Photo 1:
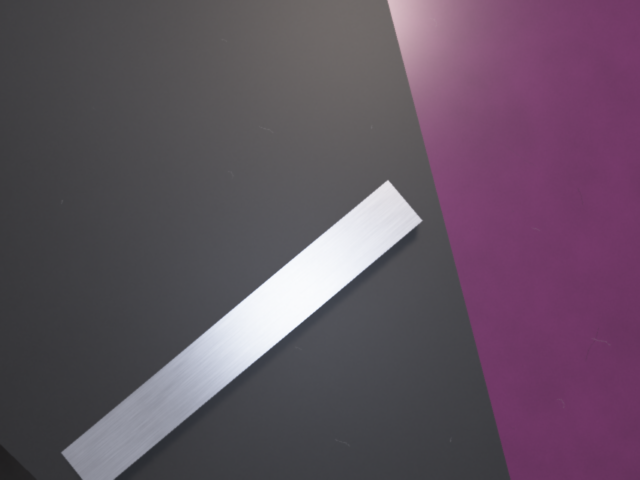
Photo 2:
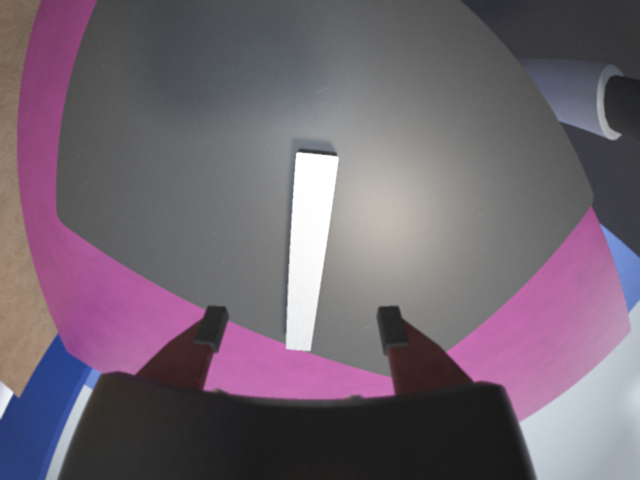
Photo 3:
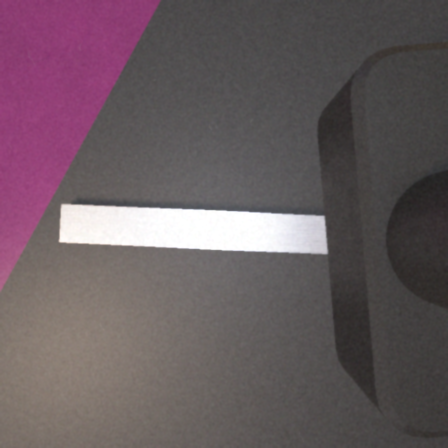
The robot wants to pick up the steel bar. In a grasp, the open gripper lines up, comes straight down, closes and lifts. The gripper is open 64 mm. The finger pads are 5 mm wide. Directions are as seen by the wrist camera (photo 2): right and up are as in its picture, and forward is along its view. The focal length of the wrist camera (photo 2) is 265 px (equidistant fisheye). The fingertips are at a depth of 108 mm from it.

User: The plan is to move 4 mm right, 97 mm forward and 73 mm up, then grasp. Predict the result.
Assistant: It swings in the fingers, since they grip too far from its center of mass.

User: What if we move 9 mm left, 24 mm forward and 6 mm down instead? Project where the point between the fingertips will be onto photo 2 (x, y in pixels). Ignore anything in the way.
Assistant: [287, 312]

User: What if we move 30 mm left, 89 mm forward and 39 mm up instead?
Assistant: [269, 228]

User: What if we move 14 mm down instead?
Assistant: [301, 343]

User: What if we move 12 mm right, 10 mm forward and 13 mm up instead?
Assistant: [329, 280]

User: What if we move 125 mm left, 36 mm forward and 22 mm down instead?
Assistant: [127, 317]

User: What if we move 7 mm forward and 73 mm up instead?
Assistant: [302, 147]

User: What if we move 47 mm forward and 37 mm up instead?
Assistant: [306, 228]

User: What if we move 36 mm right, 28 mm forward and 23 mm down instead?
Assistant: [370, 338]
